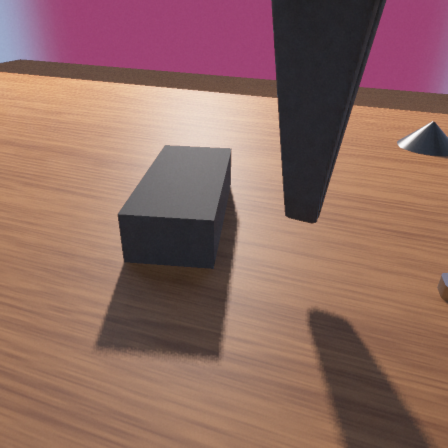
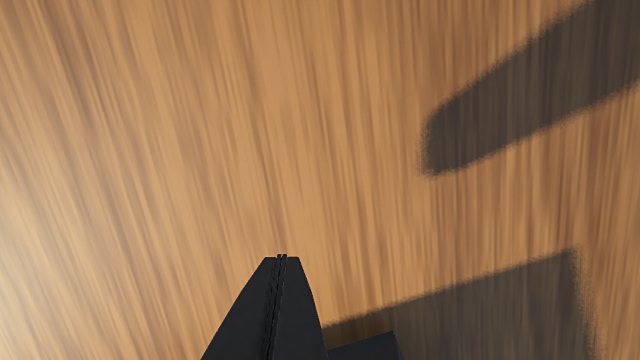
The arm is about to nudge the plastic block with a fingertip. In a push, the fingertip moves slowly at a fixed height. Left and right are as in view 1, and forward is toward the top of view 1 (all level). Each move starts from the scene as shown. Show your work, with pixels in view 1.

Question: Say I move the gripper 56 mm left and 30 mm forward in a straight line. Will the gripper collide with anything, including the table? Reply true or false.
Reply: Path of the gripper's tip: (301, 218) to (202, 193)
Height above the table: 25 mm to 25 mm
After 40 mm, a finger hits the plastic block at (220, 193).
Answer: true

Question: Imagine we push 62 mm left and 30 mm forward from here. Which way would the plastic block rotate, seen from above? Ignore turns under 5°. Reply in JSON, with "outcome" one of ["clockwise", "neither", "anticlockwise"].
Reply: Center of mass: (185, 197)
Path: (301, 218) to (193, 192)
Looking along the push, its line passes 9 mm left of the center of mass.
Pushing on the left turns it clockwise.
Answer: {"outcome": "clockwise"}

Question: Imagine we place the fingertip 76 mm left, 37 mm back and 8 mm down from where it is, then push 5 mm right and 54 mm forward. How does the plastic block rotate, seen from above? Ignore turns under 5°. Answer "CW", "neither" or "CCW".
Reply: Center of mass: (185, 197)
Path: (155, 269) to (177, 214)
The line of the push goes through the center of mass.
That leaves almost no lever to turn it.
Answer: neither
